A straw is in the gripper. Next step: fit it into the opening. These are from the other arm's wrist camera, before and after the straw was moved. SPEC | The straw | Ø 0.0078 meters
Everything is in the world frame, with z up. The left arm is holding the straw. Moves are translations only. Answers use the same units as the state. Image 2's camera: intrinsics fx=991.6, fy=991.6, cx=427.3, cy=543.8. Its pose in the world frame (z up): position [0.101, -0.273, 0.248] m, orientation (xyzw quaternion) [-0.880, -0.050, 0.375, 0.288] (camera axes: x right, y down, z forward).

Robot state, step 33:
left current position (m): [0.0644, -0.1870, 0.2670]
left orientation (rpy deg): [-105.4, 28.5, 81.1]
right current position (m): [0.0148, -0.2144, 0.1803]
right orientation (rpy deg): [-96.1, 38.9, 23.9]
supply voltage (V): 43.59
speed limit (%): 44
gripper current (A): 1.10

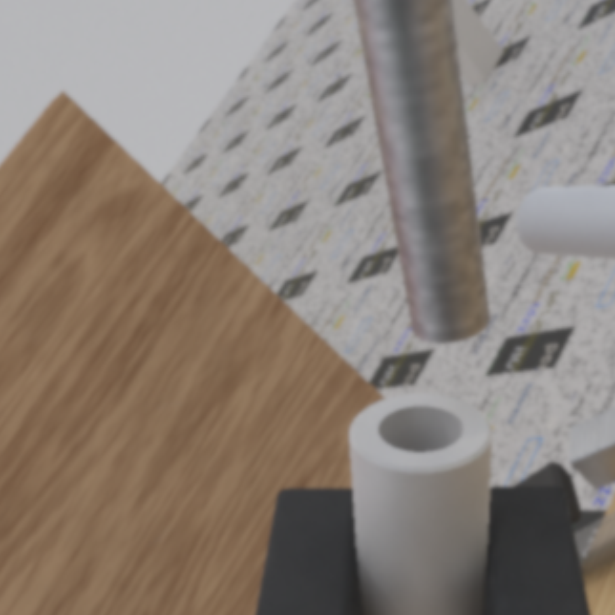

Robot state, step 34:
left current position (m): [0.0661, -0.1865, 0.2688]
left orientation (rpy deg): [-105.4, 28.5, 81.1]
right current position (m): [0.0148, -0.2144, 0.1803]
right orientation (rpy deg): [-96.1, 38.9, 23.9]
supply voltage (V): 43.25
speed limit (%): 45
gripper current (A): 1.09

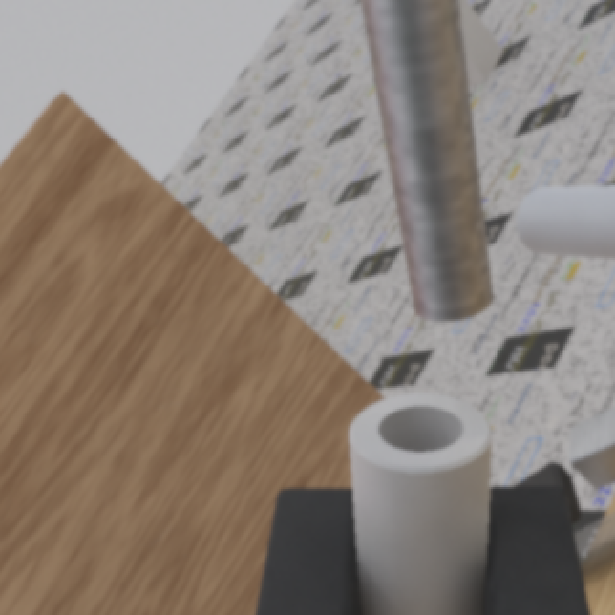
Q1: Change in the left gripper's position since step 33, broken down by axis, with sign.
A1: [0.0017, 0.0005, 0.0018]

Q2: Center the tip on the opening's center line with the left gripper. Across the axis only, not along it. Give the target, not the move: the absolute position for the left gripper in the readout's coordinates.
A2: [0.0644, -0.1888, 0.2710]
